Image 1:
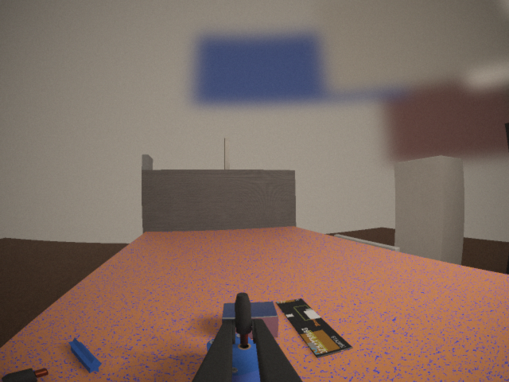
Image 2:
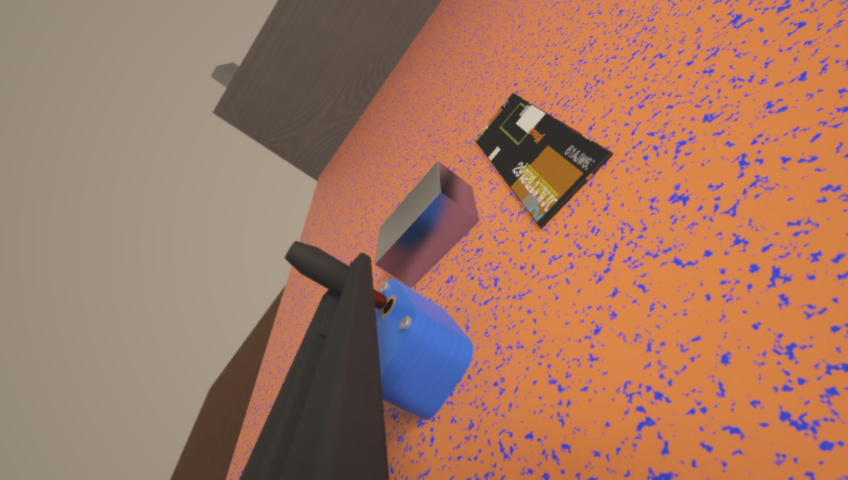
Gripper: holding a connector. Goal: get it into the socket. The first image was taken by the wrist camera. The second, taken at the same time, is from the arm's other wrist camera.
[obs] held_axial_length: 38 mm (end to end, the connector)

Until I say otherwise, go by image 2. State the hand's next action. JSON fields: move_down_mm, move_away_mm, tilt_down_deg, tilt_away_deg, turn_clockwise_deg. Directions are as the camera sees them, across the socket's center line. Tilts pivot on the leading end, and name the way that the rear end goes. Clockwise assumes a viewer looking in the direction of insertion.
{"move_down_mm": 0.0, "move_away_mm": 0.0, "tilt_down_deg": 0, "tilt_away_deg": 0, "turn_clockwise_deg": 0}
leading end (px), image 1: [244, 343]
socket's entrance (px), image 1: [244, 346]
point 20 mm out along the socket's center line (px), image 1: [243, 321]
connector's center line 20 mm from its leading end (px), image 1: [243, 319]
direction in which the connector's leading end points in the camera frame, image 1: [0.02, 1.00, -0.03]
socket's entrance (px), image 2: [388, 306]
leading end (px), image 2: [383, 303]
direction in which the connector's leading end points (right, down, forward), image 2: [0.78, 0.51, 0.35]
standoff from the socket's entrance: 2.0 mm
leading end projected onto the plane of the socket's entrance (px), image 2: [388, 306]
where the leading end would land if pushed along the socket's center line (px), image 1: [244, 346]
